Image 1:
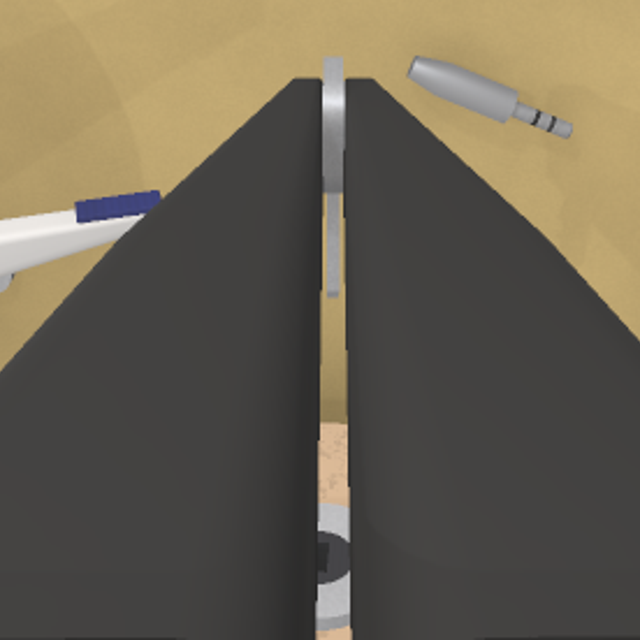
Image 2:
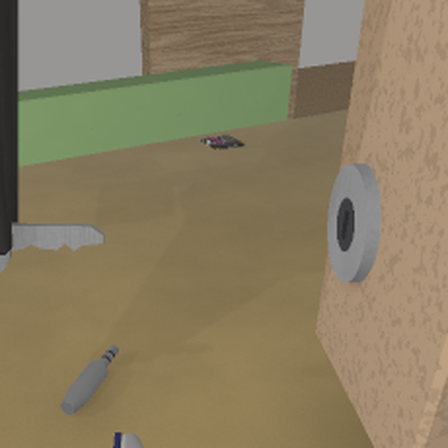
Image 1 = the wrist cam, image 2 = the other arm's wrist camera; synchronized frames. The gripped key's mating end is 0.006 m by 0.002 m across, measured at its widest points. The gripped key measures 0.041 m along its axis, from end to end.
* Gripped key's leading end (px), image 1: (332, 294)
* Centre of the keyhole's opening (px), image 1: (320, 557)
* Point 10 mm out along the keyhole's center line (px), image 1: (320, 514)
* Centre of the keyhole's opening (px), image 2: (345, 224)
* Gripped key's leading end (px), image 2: (103, 238)
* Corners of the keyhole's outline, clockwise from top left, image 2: (345, 208), (349, 212), (344, 241), (341, 236)
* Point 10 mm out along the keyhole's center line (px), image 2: (301, 227)
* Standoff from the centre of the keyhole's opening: 55.5 mm
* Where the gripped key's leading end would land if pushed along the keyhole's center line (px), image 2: (341, 225)
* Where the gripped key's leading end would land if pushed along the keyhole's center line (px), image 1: (333, 553)

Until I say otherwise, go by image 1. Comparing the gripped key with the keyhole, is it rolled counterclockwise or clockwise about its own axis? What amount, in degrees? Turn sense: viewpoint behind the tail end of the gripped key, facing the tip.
Counterclockwise, 5°

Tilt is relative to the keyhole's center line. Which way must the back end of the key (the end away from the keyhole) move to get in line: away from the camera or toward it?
Away from the camera

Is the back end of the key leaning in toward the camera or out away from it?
toward

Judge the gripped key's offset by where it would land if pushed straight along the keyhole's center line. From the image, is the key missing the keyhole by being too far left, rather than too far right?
No

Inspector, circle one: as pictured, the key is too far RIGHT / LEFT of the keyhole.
Right

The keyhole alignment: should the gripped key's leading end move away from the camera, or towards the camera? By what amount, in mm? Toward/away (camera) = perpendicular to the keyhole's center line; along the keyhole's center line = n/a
Towards, 0.9 mm

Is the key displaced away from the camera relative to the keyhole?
Yes

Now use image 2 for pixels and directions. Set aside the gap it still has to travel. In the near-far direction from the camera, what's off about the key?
It's too far from the camera.

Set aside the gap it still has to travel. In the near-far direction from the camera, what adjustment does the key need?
Move it nearer the camera.
